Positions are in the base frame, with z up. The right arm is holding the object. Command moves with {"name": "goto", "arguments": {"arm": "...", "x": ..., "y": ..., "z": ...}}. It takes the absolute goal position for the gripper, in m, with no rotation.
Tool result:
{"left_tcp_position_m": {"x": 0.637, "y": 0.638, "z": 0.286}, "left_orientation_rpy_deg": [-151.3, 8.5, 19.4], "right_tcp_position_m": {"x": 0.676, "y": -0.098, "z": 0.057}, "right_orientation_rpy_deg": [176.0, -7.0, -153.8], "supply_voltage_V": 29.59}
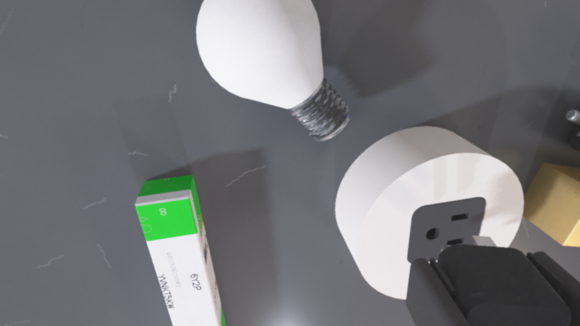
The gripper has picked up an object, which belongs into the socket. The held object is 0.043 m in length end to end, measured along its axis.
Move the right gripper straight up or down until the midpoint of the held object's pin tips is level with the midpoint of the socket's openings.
{"name": "goto", "arguments": {"arm": "right", "x": 0.676, "y": -0.098, "z": 0.045}}
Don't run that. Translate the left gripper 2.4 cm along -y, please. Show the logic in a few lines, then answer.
Now at {"x": 0.637, "y": 0.638, "z": 0.286}
Move by {"x": 0.000, "y": -0.024, "z": 0.000}
x: 0.637 + 0.000 = 0.637
y: 0.638 - 0.024 = 0.614
z: 0.286 + 0.000 = 0.286
Answer: {"name": "goto", "arguments": {"arm": "left", "x": 0.637, "y": 0.614, "z": 0.286}}
